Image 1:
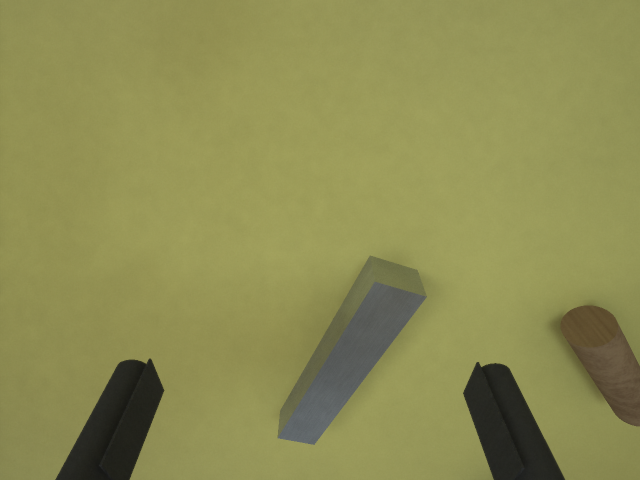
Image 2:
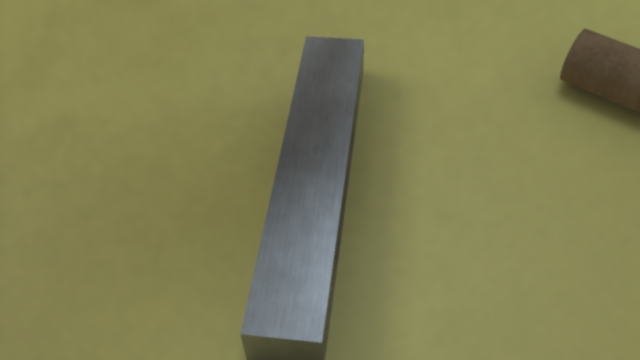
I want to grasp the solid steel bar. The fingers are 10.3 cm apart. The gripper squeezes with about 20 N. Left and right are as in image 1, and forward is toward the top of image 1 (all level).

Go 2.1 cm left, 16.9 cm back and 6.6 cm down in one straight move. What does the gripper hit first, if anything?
Nothing
